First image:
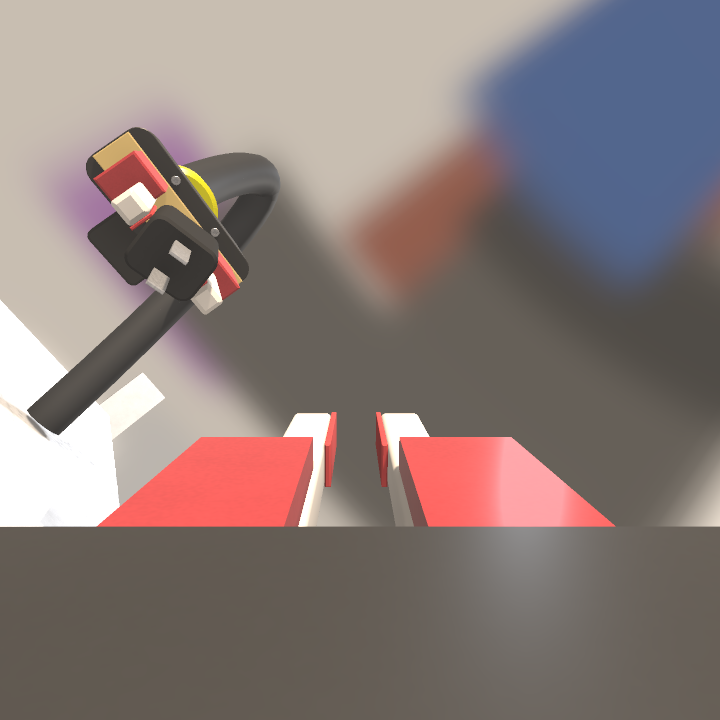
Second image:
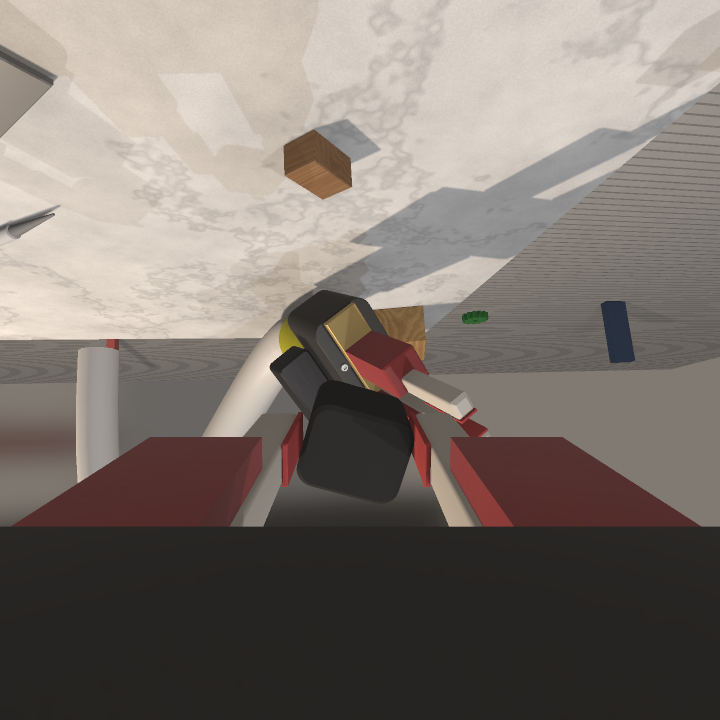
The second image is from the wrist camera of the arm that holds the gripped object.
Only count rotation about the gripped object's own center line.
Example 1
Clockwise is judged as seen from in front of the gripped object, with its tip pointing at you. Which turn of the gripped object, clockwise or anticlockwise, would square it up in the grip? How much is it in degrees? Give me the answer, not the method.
Clockwise, 16 degrees

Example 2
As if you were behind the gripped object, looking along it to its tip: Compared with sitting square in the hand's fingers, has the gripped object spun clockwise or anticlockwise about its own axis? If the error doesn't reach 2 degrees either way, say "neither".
Clockwise
